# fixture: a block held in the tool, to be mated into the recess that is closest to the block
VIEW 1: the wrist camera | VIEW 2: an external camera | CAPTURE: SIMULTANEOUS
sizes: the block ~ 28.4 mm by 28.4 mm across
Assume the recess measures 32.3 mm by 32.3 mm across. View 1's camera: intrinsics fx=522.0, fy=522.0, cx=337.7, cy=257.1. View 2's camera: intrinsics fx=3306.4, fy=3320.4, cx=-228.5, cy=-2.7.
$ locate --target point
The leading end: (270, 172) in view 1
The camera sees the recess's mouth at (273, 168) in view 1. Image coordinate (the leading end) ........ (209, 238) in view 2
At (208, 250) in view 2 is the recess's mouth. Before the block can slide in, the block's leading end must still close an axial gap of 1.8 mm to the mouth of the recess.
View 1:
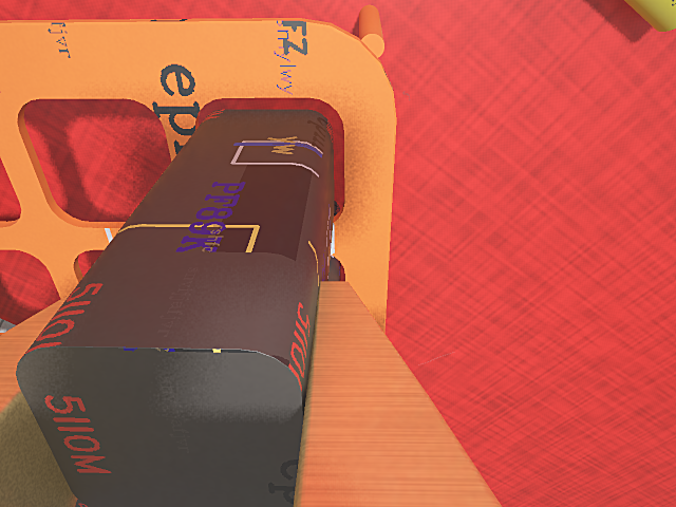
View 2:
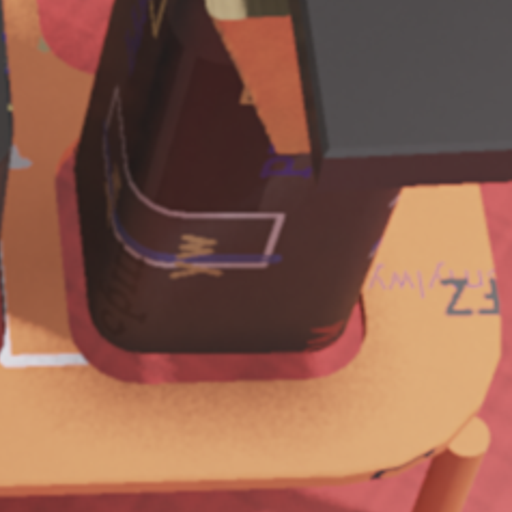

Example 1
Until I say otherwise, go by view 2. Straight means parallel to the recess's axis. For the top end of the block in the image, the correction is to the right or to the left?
left
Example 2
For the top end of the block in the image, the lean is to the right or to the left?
right
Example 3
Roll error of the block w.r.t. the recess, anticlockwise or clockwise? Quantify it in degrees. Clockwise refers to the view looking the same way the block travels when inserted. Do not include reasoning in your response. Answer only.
0°
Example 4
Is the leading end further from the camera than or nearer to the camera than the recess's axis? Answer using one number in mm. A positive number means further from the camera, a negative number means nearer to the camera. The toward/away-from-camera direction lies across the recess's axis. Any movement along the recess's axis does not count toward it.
0.4
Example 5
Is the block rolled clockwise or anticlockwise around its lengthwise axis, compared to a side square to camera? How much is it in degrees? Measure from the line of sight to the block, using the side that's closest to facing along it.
22° anticlockwise
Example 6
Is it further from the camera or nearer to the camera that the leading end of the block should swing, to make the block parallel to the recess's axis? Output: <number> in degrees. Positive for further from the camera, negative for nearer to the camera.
1
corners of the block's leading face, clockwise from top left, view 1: (197, 109), (332, 109), (334, 227), (216, 227)
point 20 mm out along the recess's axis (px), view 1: (260, 214)
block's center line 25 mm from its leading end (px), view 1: (250, 228)
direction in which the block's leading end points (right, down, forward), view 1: [0.04, -0.55, 0.84]
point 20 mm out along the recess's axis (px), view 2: (231, 153)
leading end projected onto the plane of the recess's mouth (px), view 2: (207, 246)
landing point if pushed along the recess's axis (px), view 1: (271, 168)
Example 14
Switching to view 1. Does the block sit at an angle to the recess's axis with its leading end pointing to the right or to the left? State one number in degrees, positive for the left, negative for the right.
-1
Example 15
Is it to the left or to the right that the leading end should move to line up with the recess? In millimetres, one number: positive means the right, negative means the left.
0.4
